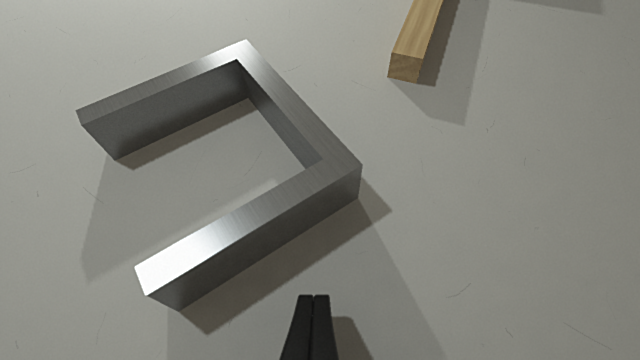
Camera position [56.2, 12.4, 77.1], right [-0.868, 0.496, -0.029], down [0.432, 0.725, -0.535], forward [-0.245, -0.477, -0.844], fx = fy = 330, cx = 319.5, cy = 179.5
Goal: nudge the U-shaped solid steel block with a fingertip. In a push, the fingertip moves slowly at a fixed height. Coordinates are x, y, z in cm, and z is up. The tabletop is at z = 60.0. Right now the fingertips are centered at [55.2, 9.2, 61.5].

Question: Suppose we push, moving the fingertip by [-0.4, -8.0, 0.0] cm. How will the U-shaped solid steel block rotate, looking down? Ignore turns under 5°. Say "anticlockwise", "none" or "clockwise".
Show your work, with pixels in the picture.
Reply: The push goes from [314, 304] to [251, 174].
In the picture, it goes mostly up.
The center of mass is at [240, 142].
The push's line passes through the center of mass.
Pushing up, through the center of mass, slides it with almost no turn.
Answer: none
